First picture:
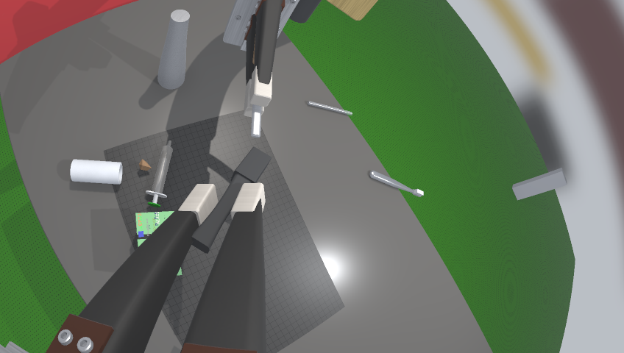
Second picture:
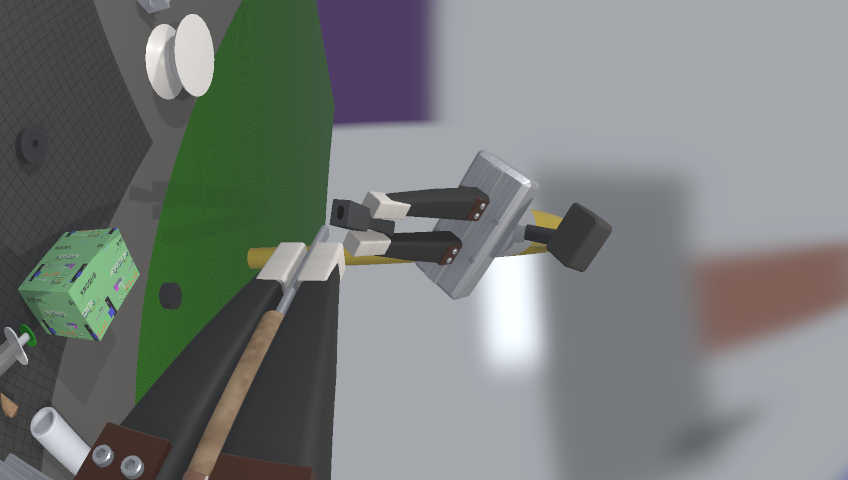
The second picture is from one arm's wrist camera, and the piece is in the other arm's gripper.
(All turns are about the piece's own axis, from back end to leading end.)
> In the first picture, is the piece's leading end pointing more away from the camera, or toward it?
Away

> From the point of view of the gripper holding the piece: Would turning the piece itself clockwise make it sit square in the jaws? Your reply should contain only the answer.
No

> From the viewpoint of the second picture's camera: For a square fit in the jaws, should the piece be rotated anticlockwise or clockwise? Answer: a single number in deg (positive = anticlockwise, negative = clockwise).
-28.7

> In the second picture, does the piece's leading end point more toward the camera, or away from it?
Toward

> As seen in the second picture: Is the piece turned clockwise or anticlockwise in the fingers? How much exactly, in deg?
28.7 degrees anticlockwise
